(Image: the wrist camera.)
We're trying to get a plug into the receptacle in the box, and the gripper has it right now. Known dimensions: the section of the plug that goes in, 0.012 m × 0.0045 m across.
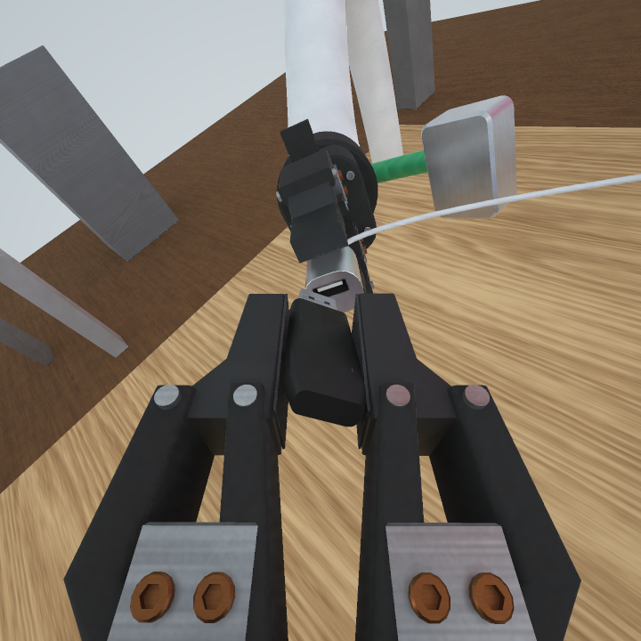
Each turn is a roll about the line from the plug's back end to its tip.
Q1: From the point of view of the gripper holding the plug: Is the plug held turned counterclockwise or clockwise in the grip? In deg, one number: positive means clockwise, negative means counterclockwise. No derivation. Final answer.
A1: 21

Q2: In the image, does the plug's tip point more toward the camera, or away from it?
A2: Away
